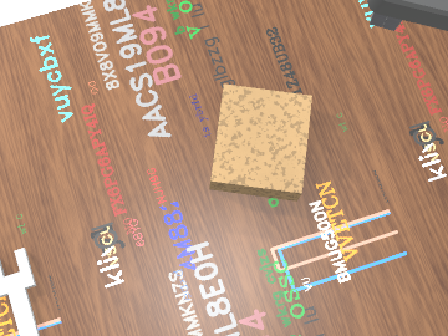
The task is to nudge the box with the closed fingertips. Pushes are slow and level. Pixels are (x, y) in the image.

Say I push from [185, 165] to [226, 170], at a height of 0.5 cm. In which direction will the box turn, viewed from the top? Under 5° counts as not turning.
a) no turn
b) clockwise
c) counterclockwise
c

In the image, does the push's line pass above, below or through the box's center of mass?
Below it

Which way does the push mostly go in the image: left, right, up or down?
right
